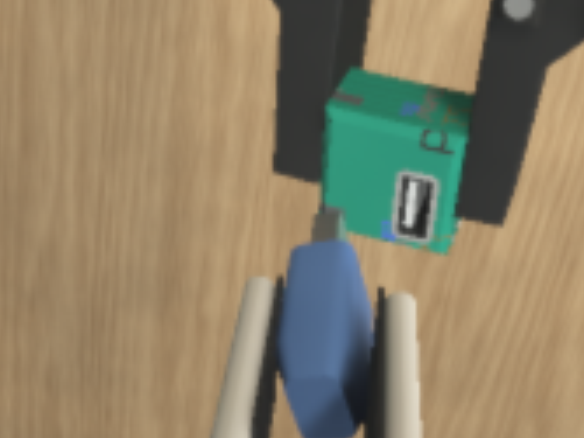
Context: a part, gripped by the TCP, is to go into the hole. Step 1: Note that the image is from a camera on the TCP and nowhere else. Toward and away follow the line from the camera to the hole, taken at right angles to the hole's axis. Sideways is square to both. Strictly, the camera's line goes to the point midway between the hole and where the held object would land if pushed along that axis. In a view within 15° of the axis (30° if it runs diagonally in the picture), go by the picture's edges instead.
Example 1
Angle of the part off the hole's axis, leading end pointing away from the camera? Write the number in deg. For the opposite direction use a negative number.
11

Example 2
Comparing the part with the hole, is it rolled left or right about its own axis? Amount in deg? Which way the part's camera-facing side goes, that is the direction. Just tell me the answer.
18 degrees left

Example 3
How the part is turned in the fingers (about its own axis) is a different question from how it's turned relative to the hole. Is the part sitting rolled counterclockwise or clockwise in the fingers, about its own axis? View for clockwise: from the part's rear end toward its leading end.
Counterclockwise

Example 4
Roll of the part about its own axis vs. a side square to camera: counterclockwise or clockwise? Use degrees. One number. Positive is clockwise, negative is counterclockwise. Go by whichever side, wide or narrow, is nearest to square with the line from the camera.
-18
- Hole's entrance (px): (414, 207)
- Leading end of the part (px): (335, 242)
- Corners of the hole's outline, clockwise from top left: (403, 174), (433, 181), (425, 239), (396, 232)
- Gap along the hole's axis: 13.7 mm
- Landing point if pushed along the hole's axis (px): (359, 197)
